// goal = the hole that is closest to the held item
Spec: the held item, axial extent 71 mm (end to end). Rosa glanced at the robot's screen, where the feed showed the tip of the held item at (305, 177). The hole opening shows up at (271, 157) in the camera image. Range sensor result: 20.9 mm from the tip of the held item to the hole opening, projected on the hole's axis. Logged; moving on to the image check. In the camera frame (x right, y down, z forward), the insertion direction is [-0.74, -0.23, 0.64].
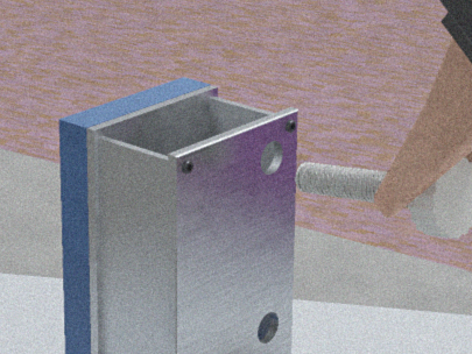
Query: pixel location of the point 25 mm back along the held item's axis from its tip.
(356, 184)

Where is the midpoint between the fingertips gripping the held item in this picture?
(411, 198)

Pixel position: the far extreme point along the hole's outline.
(281, 160)

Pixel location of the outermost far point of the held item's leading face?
(314, 179)

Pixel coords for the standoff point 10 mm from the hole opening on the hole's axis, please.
(291, 163)

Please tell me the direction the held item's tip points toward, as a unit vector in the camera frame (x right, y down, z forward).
[-0.69, -0.09, 0.72]

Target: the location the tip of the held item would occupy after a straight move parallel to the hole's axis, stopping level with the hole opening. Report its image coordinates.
(262, 164)

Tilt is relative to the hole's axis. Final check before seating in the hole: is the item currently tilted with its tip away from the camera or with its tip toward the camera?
It is tilted with its tip 6.6° away from the camera.

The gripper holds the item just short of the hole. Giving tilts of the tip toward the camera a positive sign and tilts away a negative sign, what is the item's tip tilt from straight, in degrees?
-6.6°

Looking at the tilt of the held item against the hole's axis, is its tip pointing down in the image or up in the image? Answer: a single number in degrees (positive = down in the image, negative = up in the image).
7.0

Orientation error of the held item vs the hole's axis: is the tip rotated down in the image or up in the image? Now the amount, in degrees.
7.0° down

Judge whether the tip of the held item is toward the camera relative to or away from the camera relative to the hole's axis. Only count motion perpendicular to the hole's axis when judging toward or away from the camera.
toward

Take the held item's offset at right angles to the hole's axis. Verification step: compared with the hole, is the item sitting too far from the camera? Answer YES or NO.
NO
